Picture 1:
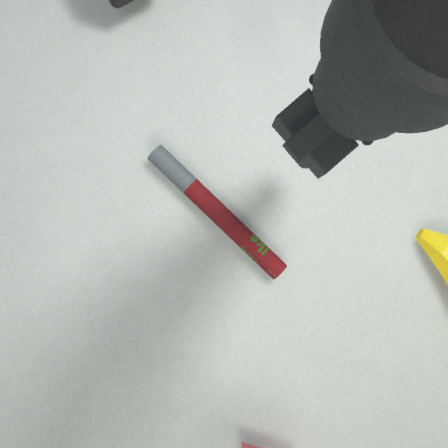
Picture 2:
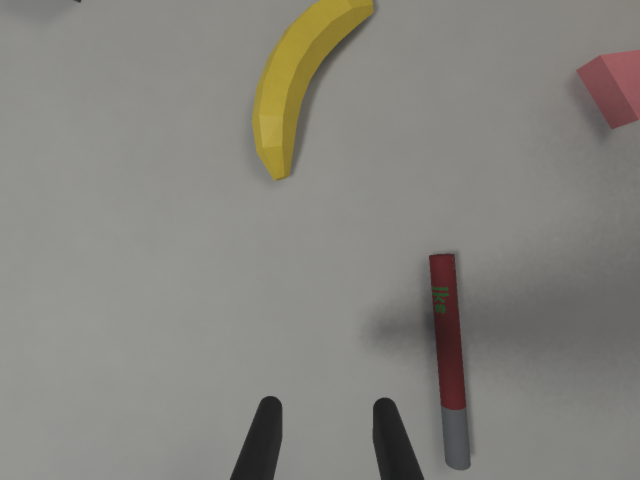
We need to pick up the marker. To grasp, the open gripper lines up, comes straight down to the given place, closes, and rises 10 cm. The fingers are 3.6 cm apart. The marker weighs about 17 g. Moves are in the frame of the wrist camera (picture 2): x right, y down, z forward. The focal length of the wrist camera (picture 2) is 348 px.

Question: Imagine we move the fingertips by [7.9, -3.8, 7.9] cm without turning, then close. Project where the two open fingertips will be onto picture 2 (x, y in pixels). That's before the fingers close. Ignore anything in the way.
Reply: [421, 295] and [479, 295]

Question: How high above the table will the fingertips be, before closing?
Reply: 2.0 cm

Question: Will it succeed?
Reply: No.

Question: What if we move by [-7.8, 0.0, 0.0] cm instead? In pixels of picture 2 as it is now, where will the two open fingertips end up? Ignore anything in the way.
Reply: [88, 420] and [177, 422]

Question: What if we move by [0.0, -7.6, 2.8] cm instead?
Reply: [288, 232] and [363, 233]

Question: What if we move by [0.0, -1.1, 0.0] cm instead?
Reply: [282, 392] and [372, 394]
